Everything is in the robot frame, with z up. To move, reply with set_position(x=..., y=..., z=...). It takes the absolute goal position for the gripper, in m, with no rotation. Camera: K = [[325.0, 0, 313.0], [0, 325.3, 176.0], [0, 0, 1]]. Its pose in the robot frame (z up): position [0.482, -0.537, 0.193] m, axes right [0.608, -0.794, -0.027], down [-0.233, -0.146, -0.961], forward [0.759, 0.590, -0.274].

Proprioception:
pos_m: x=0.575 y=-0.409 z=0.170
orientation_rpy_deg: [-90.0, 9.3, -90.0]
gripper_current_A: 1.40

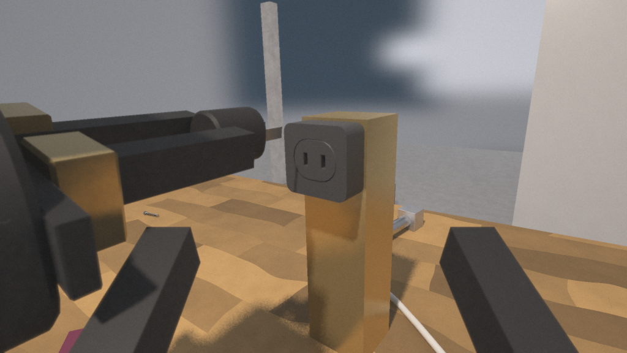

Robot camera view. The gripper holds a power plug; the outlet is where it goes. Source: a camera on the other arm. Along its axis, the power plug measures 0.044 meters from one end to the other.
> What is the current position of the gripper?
x=0.575 y=-0.409 z=0.170
